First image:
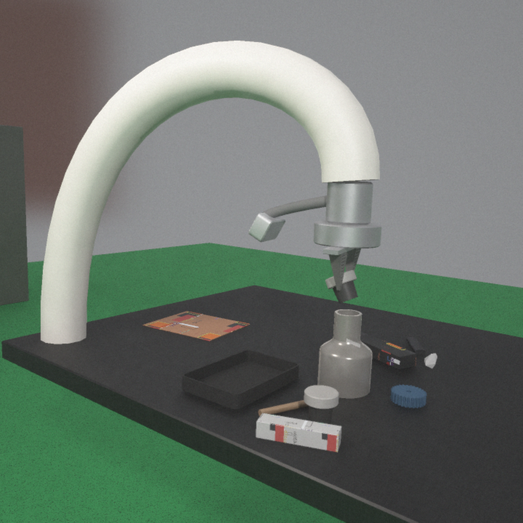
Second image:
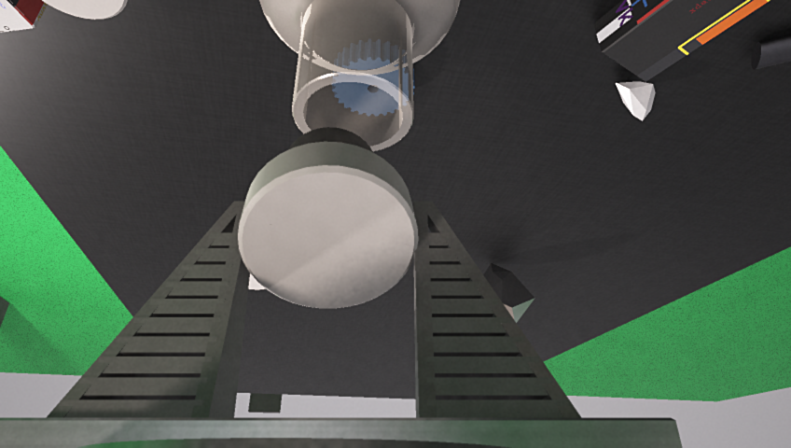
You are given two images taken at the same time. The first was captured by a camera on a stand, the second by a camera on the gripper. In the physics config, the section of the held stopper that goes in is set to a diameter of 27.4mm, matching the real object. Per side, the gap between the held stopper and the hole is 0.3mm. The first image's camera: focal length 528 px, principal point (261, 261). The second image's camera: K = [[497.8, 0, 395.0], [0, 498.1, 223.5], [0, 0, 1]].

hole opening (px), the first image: (348, 312)
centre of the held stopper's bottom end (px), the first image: (348, 300)
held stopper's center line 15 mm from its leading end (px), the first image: (344, 288)
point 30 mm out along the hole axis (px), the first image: (349, 289)
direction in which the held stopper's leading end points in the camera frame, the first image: [0.33, 0.93, -0.13]
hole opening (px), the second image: (353, 117)
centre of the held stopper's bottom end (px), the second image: (330, 170)
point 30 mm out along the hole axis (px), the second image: (348, 209)
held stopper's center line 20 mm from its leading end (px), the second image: (330, 211)
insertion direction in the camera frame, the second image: [0.00, -0.88, 0.47]
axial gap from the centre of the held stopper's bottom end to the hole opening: 17 mm
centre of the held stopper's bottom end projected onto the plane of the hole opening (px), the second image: (334, 119)
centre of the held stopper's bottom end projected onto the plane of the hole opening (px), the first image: (347, 313)

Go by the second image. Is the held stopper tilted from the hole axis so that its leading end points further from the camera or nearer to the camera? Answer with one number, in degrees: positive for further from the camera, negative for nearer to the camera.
+27

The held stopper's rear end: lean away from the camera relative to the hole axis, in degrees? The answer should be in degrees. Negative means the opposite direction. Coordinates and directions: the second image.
-27

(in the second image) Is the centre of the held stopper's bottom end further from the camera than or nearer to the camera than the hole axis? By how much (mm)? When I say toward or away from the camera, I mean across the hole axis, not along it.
2 mm further

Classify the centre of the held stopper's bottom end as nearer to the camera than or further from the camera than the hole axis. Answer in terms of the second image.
further

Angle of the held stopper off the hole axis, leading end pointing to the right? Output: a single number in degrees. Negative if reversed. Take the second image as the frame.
-2
